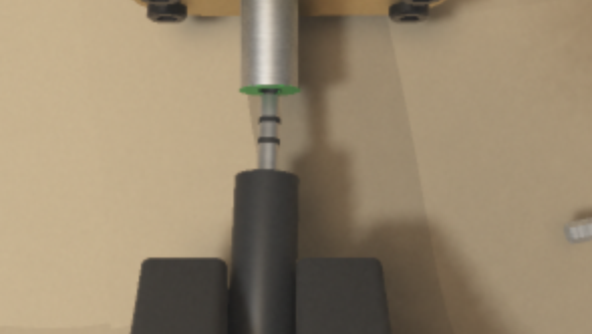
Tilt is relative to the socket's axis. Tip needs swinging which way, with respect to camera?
Toward the camera.

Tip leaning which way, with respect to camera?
Away from the camera.

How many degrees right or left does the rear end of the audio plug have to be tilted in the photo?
2° right.

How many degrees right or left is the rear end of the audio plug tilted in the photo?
2° left.
